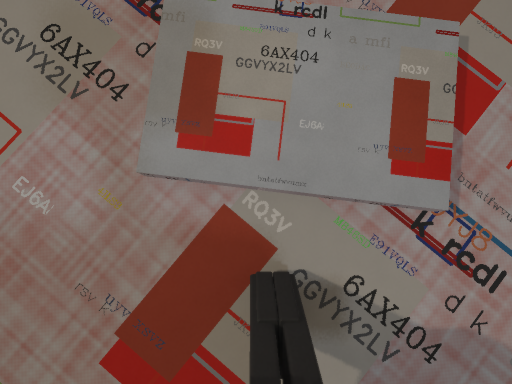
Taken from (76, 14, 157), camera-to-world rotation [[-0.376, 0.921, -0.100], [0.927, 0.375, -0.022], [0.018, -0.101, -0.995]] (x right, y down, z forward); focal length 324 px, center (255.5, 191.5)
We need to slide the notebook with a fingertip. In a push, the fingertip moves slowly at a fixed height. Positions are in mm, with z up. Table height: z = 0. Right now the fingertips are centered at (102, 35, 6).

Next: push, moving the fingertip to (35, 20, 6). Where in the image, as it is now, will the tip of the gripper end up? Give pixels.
(294, 149)

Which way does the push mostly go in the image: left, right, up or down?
up

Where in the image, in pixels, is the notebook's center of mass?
(301, 99)

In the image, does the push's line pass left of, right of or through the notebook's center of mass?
Through it

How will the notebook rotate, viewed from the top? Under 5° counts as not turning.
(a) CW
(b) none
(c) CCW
b
